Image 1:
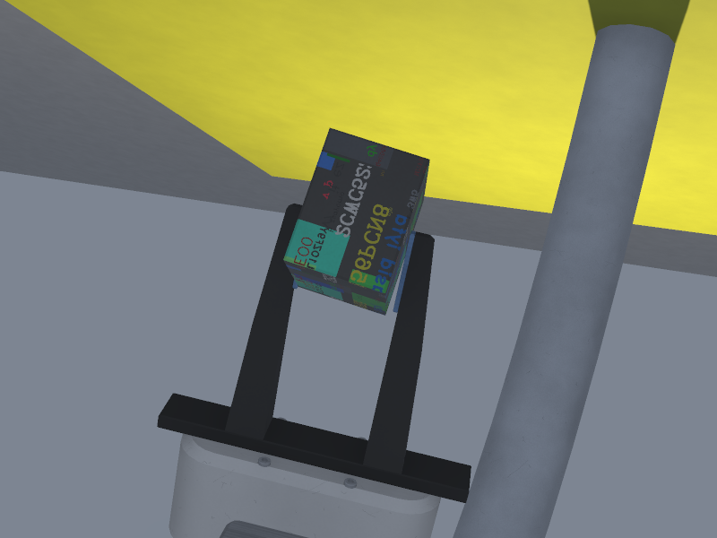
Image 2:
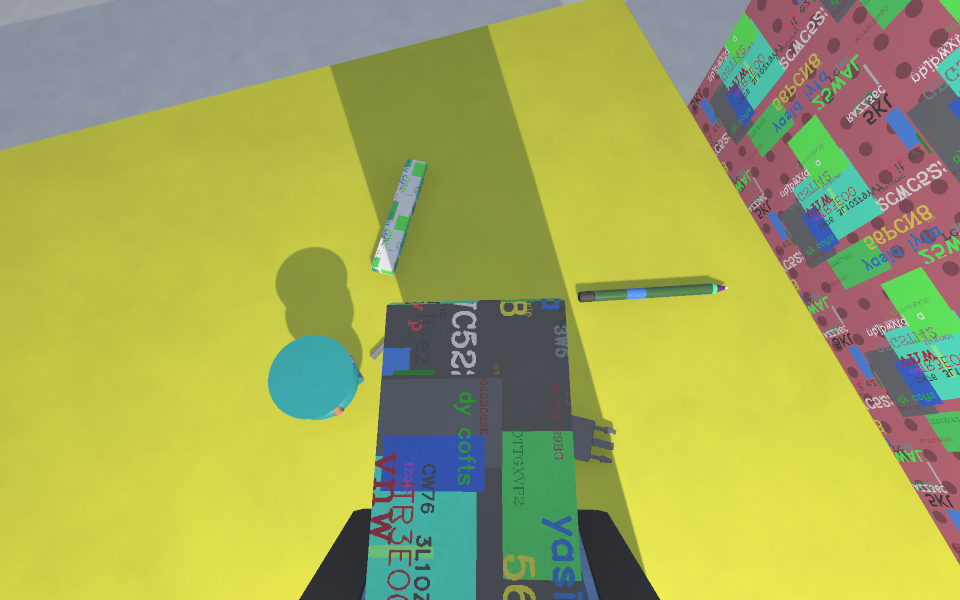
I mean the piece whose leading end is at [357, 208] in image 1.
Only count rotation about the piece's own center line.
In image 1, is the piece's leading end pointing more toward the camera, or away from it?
Toward

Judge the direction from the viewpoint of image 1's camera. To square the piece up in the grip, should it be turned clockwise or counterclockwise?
Counterclockwise

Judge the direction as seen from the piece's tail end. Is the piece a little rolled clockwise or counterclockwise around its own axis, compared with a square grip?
Counterclockwise
